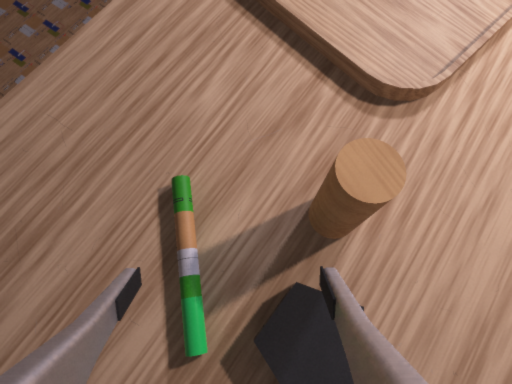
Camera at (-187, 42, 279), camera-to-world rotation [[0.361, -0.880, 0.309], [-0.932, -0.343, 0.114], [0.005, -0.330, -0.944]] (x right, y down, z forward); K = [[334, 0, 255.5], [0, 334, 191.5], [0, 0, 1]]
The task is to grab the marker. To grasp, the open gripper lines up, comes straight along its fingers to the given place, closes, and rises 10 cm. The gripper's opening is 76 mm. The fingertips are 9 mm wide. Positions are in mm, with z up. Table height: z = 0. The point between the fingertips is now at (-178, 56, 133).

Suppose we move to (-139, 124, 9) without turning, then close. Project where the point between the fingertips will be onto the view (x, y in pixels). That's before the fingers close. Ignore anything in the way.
(184, 214)

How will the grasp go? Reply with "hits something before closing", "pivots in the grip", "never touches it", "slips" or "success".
success

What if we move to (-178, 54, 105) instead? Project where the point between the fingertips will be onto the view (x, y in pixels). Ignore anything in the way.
(238, 282)

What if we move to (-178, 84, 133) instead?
(170, 251)
